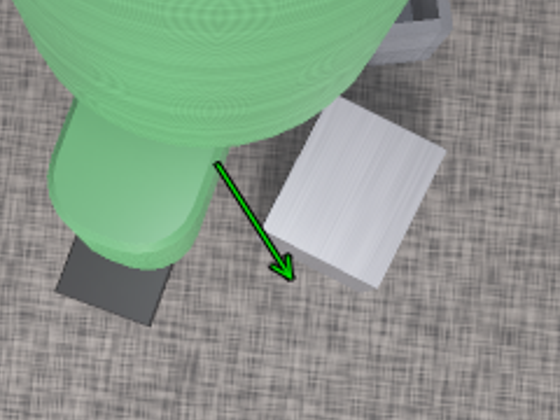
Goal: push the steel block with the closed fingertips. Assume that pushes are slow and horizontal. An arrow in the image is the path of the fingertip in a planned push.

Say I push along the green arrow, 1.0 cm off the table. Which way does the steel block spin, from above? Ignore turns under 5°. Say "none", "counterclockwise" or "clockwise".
counterclockwise
